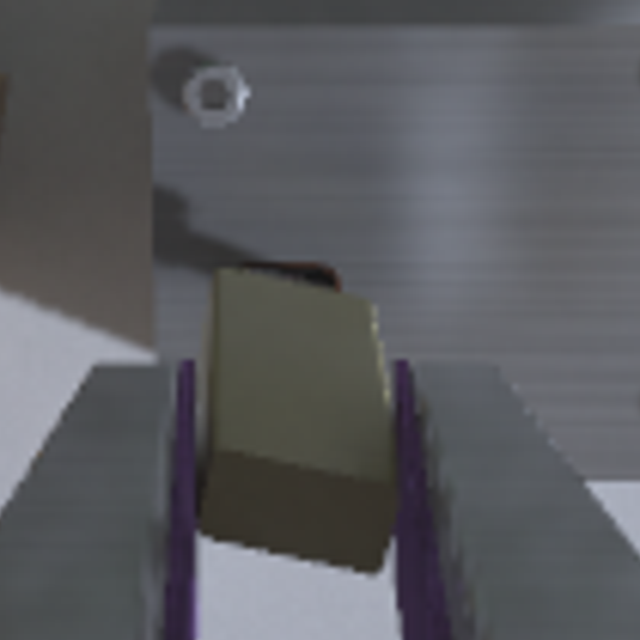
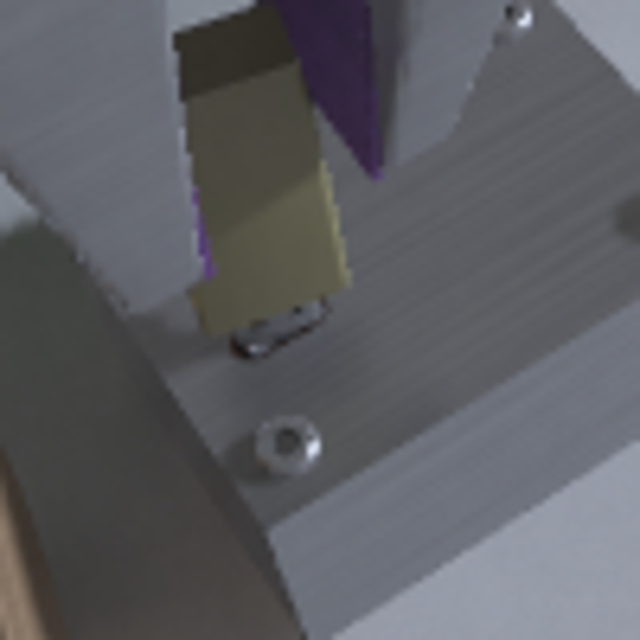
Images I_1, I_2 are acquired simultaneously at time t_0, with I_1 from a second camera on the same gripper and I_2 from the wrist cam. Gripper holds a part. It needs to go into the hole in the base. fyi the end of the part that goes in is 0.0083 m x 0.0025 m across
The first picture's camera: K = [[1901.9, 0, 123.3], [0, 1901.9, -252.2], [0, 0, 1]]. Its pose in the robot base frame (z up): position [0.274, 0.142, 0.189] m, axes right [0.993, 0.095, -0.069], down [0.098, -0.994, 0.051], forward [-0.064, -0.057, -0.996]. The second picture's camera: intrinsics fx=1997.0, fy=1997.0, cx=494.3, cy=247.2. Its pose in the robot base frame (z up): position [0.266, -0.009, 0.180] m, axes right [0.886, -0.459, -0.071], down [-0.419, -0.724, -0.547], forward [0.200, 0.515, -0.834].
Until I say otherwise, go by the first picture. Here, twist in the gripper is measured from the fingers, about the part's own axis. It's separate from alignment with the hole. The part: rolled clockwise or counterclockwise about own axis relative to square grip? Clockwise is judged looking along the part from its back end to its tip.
clockwise
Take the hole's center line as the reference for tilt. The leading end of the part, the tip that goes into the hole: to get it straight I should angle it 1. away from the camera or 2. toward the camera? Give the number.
1
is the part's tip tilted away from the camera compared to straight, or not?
no
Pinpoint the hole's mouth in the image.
(284, 286)
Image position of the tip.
(284, 287)
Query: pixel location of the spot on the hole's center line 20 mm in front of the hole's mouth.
(287, 373)
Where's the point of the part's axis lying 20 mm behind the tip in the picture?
(290, 385)
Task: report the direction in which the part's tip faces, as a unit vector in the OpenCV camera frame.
[0.06, -0.09, 0.99]
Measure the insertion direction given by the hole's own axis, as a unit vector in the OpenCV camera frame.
[0.07, -0.05, 1.00]
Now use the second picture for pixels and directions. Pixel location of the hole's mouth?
(279, 326)
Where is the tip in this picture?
(279, 324)
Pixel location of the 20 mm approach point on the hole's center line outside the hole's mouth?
(239, 200)
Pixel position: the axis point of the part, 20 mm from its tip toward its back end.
(245, 203)
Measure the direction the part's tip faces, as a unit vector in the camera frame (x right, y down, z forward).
[0.04, 0.53, 0.85]
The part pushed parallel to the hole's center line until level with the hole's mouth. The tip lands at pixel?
(279, 326)
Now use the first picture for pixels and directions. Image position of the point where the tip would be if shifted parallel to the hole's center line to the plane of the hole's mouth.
(284, 286)
